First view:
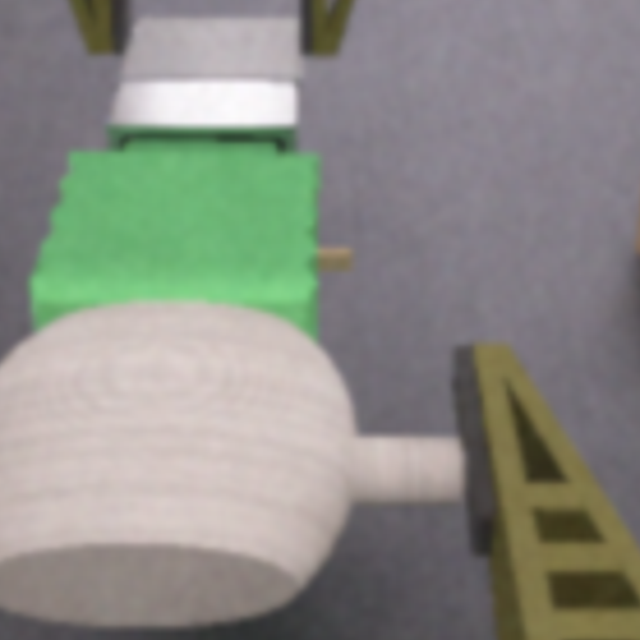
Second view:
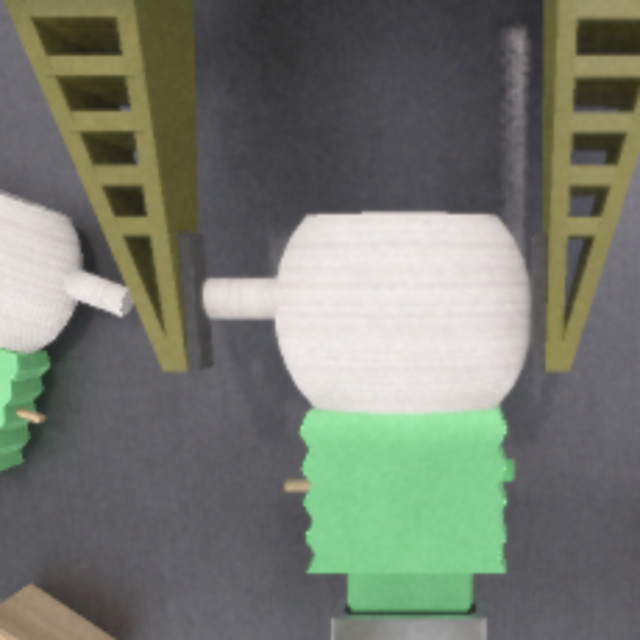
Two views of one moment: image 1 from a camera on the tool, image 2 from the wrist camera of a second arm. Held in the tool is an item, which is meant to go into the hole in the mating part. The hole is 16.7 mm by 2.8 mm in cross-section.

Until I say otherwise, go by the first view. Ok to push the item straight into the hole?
Yes. It's lined up and straight, so push it straight in.
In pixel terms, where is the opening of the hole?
(202, 149)
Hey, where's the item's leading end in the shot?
(202, 150)
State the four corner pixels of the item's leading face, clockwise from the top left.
(128, 140), (274, 141), (274, 160), (130, 159)
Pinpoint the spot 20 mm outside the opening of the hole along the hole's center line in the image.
(182, 277)
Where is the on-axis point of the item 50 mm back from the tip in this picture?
(137, 574)
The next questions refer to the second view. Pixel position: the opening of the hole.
(410, 608)
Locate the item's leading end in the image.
(410, 606)
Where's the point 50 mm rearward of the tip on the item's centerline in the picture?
(401, 224)
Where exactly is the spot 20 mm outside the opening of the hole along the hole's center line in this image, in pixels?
(407, 465)
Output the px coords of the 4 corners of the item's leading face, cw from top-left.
(354, 602), (468, 602), (468, 610), (351, 610)
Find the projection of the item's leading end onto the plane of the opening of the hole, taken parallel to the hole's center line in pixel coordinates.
(410, 607)
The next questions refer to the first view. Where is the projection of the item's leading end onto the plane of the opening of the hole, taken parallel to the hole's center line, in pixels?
(202, 149)
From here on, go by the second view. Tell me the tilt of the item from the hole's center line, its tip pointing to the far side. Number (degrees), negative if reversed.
0
